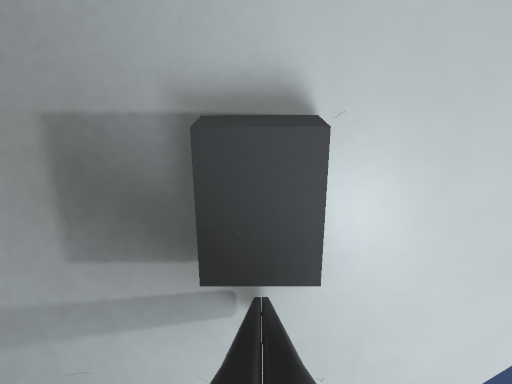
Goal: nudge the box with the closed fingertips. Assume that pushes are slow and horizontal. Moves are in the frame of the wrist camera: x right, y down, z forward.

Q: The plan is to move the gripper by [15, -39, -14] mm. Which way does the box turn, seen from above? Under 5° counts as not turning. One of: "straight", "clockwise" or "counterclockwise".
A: counterclockwise
